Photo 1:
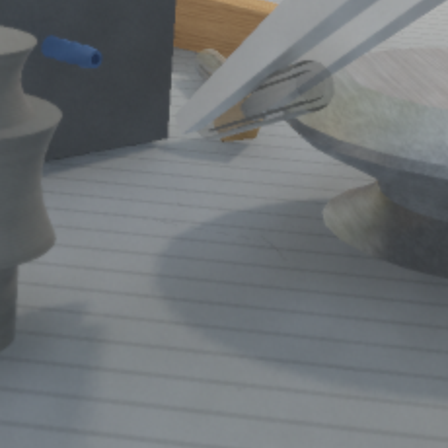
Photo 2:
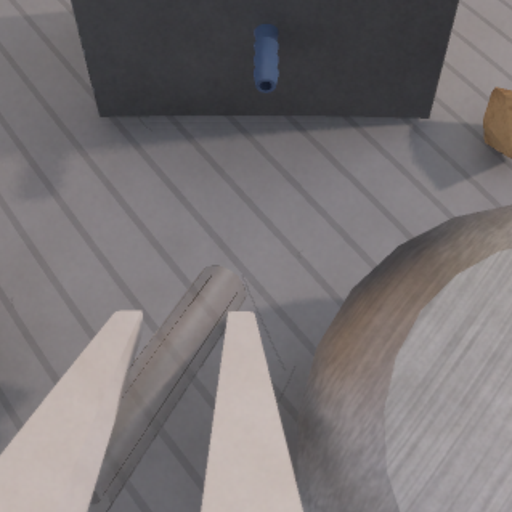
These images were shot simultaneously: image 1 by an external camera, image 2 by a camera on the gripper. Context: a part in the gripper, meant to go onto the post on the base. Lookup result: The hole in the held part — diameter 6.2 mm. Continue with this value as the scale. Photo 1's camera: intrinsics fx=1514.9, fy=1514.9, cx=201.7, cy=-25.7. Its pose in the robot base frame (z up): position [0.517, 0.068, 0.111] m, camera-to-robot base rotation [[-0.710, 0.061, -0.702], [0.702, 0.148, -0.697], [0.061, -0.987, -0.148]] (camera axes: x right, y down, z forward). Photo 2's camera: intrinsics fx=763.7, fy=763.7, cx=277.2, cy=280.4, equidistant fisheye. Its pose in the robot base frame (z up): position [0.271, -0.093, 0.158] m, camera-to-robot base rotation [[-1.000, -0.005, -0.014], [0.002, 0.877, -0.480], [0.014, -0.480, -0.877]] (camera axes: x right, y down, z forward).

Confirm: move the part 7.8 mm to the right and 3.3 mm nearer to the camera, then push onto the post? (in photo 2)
Not yet. Swing the part's back end 22.2 degrees to the right and 21.8 degrees further from the camera, pivoting on its leading end. Then make that move, and push it straight on.
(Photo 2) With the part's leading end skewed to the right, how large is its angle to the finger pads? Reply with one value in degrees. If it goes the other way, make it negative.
21.5
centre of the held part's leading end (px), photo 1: [211, 117]
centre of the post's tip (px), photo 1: [95, 59]
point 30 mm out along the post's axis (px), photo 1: [178, 83]
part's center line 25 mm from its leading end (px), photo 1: [255, 103]
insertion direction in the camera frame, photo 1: [-0.70, -0.15, 0.70]
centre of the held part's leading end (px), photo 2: [222, 286]
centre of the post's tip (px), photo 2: [265, 86]
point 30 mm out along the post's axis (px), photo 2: [264, 195]
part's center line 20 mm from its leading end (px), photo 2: [175, 354]
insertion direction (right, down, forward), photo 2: [0.00, -0.88, 0.48]
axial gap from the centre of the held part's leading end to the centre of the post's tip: 49.2 mm
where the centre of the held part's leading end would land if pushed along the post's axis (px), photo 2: [230, 95]
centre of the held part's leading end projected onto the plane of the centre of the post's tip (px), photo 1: [70, 74]
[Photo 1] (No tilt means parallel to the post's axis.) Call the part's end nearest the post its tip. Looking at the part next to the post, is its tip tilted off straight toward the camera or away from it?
Its tip is tilted off away from the camera.
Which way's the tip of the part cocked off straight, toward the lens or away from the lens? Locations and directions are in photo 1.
Away
